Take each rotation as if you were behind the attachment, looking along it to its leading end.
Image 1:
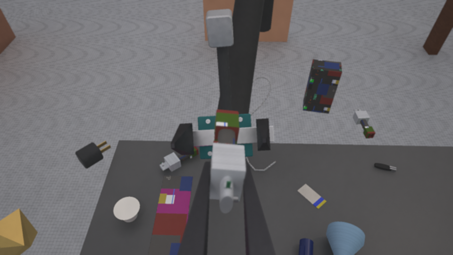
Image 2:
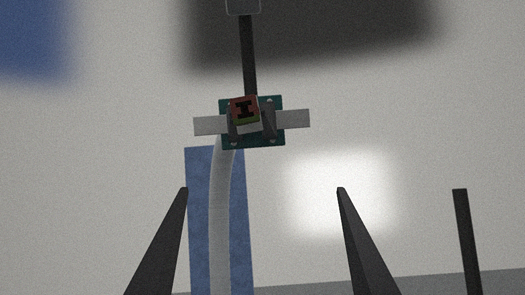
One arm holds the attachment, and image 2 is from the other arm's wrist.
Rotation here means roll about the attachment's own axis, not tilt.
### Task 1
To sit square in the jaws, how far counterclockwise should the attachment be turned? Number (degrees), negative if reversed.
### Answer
6
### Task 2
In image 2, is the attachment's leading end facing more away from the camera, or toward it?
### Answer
Toward
